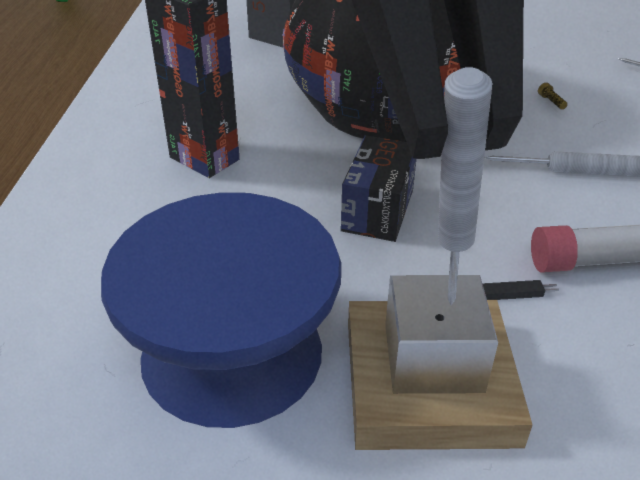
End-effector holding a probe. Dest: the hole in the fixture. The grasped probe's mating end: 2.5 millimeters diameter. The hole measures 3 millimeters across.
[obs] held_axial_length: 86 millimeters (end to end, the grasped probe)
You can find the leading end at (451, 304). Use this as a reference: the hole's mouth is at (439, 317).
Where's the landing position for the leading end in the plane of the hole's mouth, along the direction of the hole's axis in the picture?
(448, 319)

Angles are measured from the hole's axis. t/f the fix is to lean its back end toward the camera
false

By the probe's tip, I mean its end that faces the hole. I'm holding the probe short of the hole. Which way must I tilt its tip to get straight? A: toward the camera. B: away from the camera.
A

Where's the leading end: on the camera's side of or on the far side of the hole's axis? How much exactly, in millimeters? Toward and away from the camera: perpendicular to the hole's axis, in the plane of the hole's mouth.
0 mm

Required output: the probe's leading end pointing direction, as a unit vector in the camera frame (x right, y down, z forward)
[0.10, 0.62, 0.78]

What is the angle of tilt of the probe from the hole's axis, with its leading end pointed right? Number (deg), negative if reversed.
3

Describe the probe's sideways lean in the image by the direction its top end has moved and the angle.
Left, 3°

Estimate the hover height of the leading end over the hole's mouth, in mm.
6

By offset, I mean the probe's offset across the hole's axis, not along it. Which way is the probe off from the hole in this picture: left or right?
right

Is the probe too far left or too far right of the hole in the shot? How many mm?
Right, 3 mm

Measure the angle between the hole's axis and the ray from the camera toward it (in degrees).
44
